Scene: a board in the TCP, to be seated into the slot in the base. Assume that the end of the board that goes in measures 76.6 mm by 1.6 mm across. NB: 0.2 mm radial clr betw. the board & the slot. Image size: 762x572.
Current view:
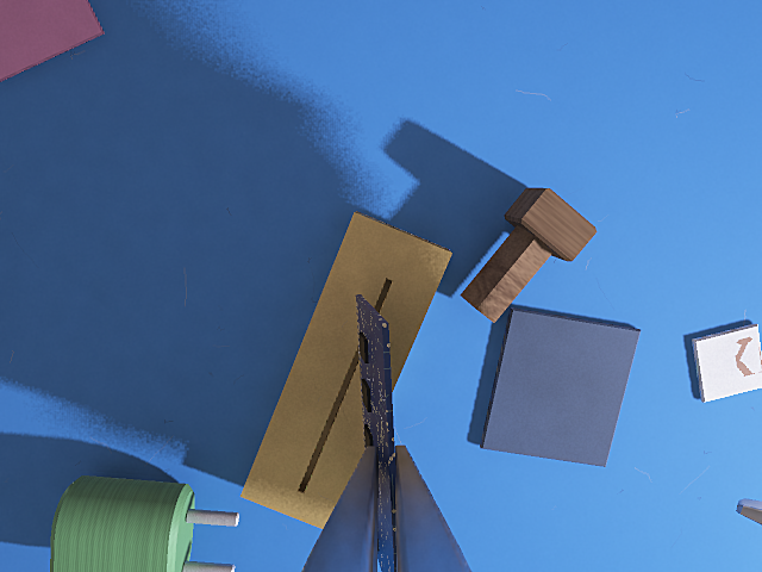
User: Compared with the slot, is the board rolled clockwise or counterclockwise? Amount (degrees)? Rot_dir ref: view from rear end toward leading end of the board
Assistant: 25° counterclockwise
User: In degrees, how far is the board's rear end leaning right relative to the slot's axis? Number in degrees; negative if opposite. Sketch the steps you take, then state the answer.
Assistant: Leading end at (364, 415)
30 mm back along its center line: (382, 455)
If it were straight, that would be at (359, 456)
The difference has a component of 23.0 px right
At about 3.8 px/mm, that's 23.0 / 3.8 = 6.1 mm
Its rear end leans asin(6.1 / 30) = 12° that way, so its leading end points left
Answer: 12
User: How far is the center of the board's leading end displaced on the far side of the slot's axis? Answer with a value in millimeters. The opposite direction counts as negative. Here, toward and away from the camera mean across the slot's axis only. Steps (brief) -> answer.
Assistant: Leading end at (364, 415), slot at (344, 389)
Gap along the axis ≈ 7.7 mm
Pushed straight in, it lands at (366, 406)
Its miss has a component of 13.3 px away from the camera
Scale that way ≈ 2.97 px/mm
Offset = 13.3 / 2.97 = 4.5 mm
Answer: 4.5
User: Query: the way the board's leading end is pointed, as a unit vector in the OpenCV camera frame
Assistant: [-0.18, -0.14, 0.97]
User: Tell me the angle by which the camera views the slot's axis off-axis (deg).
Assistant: 19
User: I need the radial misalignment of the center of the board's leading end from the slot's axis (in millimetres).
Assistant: 9.3
